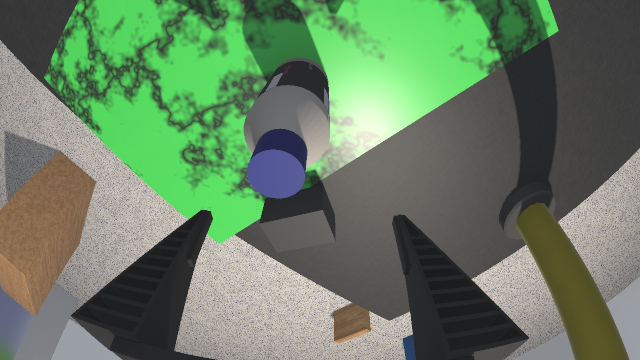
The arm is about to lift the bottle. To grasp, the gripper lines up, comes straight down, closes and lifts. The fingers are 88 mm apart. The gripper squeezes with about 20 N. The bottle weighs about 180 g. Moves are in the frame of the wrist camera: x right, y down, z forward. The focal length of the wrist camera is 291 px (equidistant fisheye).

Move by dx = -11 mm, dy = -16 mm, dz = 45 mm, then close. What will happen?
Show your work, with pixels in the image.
Open fingertips: (220, 181) and (357, 183)
Their height above the table: 111 mm
Way in: clear.
Between the pads: nothing. They close 6 mm to the side of it.
Answer: The fingers miss it, and close on air.
